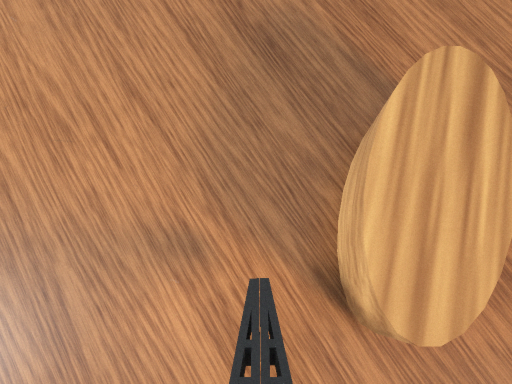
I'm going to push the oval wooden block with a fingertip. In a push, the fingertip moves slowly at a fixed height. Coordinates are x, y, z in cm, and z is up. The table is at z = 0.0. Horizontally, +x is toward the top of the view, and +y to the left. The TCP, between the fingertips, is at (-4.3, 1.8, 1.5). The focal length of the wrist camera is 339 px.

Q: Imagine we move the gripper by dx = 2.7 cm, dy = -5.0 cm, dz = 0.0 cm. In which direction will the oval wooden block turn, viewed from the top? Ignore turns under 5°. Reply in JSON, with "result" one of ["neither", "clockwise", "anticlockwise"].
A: {"result": "anticlockwise"}

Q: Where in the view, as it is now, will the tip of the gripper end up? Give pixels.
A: (384, 217)

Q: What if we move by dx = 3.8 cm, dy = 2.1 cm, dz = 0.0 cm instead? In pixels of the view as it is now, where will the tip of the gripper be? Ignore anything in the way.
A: (207, 188)
